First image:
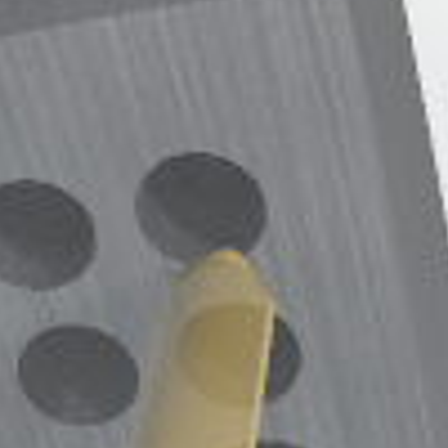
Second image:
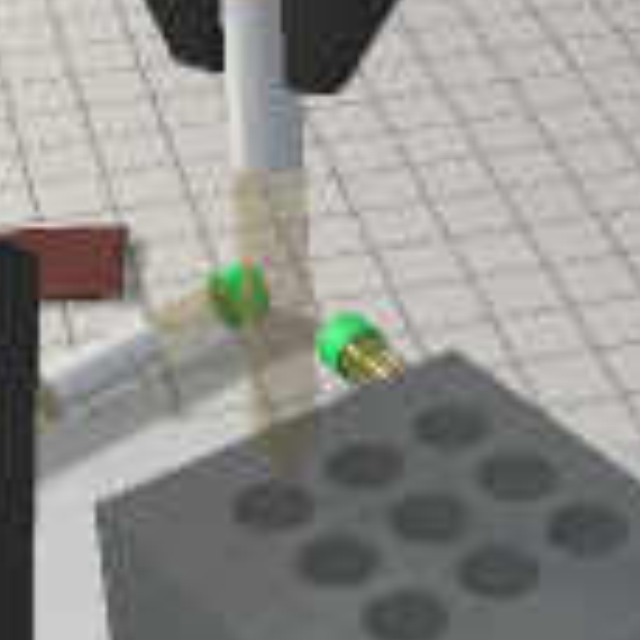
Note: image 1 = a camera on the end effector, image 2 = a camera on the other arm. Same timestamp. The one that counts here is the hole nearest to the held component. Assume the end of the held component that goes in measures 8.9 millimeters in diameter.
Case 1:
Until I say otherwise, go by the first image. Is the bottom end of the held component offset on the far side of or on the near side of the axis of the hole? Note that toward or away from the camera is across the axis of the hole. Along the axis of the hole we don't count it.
far side
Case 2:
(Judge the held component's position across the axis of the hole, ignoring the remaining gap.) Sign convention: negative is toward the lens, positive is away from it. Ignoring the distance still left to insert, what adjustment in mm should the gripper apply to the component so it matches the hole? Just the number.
-2.6
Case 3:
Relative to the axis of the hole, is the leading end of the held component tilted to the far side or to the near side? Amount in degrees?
0.0°
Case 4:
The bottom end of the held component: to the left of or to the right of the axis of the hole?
right
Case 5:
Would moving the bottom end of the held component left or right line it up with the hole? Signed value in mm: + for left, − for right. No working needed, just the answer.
3.1
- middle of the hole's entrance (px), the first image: [200, 210]
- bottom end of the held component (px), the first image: [228, 259]
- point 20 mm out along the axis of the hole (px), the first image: [174, 331]
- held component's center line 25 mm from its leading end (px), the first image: [197, 424]
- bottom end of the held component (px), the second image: [288, 473]
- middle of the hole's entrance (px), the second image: [275, 506]
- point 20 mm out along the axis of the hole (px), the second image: [266, 385]
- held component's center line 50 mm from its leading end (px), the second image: [268, 155]
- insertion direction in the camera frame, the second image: [0.02, 0.86, 0.51]
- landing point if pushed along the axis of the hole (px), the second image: [289, 490]
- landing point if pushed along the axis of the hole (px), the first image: [231, 243]
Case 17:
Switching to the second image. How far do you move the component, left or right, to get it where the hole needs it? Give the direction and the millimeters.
2.1 mm left
